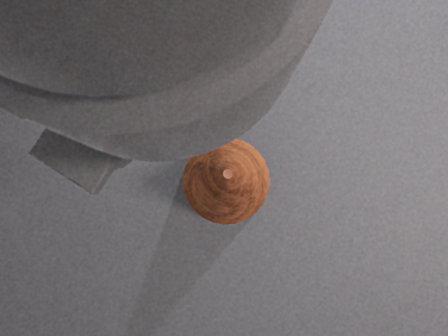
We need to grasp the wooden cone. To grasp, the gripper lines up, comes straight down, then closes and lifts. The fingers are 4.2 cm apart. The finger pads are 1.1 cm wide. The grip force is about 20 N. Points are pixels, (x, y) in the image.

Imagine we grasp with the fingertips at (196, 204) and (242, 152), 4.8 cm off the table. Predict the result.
It's held firmly, and lifts cleanly.
